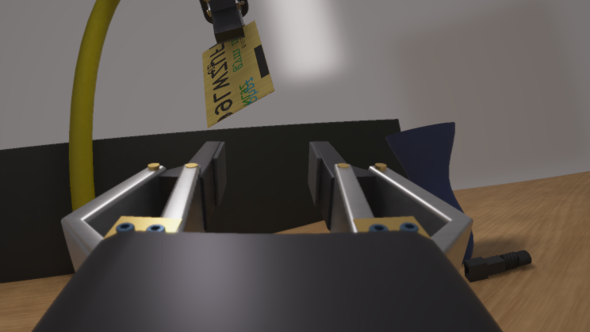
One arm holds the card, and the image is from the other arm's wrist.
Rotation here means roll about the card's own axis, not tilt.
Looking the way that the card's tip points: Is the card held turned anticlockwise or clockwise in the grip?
Clockwise
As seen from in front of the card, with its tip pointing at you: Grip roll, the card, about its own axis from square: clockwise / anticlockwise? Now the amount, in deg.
Anticlockwise, 22 degrees
